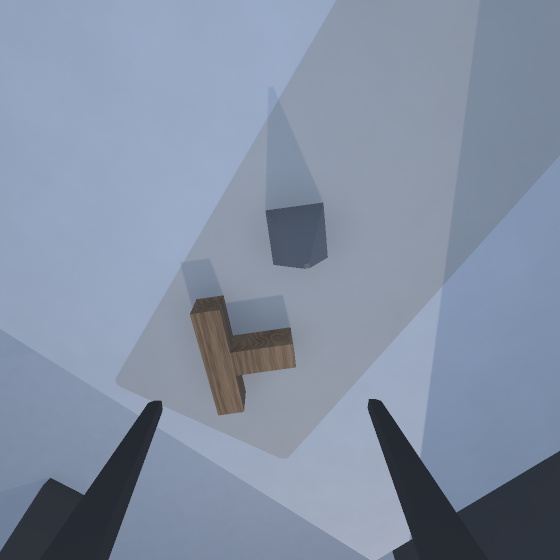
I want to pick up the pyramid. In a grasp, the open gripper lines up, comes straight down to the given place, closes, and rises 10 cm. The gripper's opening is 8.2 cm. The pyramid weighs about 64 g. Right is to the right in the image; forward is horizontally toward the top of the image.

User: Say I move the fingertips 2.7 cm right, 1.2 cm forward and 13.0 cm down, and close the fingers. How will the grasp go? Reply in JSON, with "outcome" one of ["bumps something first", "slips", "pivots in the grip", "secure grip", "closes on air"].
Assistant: {"outcome": "secure grip"}

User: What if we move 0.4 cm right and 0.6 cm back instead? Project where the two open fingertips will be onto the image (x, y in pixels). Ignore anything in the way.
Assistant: (174, 415) and (376, 413)

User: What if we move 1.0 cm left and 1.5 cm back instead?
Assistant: (142, 433) and (341, 431)
